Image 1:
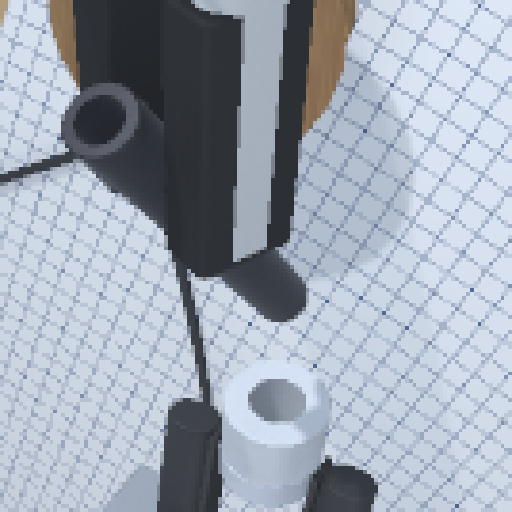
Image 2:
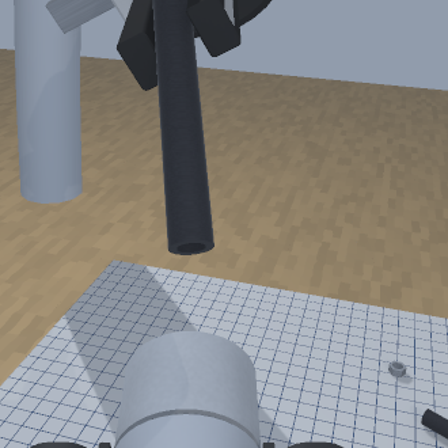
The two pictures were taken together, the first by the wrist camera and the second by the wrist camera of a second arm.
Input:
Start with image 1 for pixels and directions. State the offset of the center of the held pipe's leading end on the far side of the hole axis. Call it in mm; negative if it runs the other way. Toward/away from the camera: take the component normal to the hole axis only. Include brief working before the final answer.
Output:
Image 1: leading end at (281, 296), hole at (277, 400)
Image 2: leading end at (191, 247), hole at (190, 376)
Let g be the gap along the axis, d the offset away from image 1's camera, and s the offset to the right in image 1
s ≈ -1.4 mm
In image 1 it looks 18.4 mm out along the axis: 0.62 g + 0.78 d = 18.4
In image 2 it looks 25.0 mm out along the axis: 0.76 g - 0.62 d - 0.2 s = 25.0
Solving: g = 31.4 mm, d = -1.4 mm
Answer: -1.4
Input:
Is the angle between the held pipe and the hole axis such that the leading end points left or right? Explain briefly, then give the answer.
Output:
Leading end at (281, 296)
50 mm back along its center line: (183, 199)
If it were straight, that would be at (305, 59)
The difference has a component of 103.1 px left
At about 7.41 px/mm, that's 103.1 / 7.41 = 13.9 mm
Its rear end leans asin(13.9 / 50) = 16° that way, so its leading end points right
Answer: right
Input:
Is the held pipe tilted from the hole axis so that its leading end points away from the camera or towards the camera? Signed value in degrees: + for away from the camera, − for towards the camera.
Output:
+30
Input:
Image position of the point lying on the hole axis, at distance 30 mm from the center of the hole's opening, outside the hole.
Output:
(289, 297)
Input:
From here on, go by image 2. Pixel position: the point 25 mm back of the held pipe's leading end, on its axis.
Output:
(182, 140)
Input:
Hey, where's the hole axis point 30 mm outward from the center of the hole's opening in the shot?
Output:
(195, 259)
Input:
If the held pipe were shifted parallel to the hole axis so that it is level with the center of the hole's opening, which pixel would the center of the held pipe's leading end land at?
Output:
(185, 369)
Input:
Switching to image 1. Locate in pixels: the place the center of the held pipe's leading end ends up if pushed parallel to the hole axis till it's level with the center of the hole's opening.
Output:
(269, 405)
